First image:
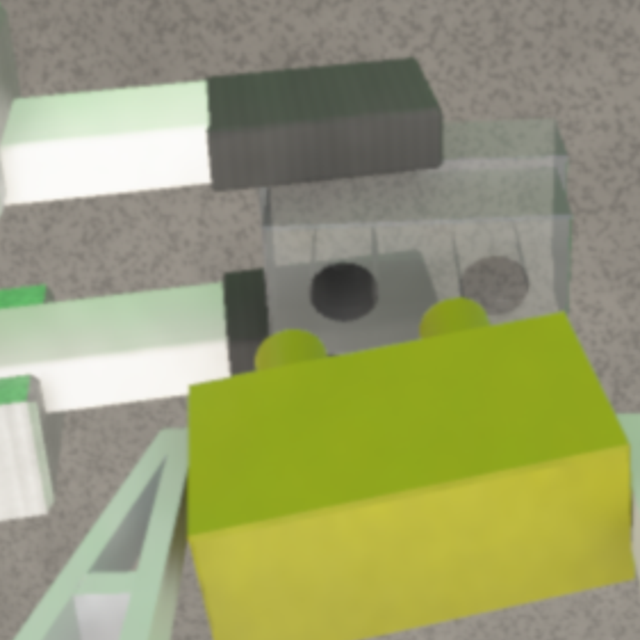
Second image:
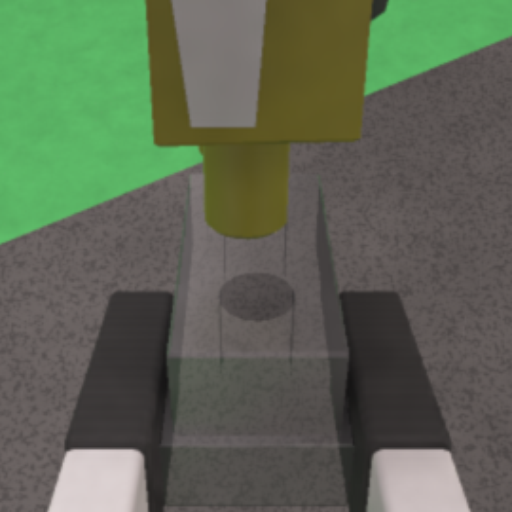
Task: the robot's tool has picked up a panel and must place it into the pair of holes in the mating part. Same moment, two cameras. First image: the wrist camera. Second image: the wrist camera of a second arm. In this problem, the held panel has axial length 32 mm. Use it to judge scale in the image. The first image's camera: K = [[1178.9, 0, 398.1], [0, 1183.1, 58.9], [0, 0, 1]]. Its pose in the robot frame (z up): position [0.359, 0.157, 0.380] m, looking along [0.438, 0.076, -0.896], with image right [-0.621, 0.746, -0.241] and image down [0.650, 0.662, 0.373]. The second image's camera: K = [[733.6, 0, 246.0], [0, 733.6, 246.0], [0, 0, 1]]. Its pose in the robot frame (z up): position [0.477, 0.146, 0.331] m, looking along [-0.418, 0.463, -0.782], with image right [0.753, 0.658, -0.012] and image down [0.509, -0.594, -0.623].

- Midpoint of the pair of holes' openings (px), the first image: (419, 289)
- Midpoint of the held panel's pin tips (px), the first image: (372, 339)
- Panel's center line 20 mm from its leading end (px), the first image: (401, 463)
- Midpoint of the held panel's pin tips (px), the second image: (238, 184)
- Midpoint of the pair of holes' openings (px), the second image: (255, 248)
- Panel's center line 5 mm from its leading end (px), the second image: (238, 140)
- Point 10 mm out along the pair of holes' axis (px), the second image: (256, 178)
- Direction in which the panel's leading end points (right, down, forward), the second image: [-0.01, 0.88, 0.47]
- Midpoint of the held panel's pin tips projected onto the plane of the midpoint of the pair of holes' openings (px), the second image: (239, 277)
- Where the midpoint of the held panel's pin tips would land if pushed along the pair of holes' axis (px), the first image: (371, 277)
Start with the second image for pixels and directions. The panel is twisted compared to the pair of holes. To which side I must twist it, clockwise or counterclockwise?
Clockwise
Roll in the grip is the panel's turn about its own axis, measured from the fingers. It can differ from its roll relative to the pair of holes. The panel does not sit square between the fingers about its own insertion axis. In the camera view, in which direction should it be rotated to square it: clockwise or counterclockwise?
Clockwise
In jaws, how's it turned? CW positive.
-5°
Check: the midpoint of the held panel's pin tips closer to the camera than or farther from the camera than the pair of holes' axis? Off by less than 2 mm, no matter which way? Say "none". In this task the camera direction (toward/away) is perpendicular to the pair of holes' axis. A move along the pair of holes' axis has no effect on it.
Closer
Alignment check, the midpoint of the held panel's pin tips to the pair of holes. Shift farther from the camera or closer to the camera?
Farther
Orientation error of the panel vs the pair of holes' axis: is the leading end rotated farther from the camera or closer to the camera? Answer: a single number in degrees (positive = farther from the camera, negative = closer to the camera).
-7
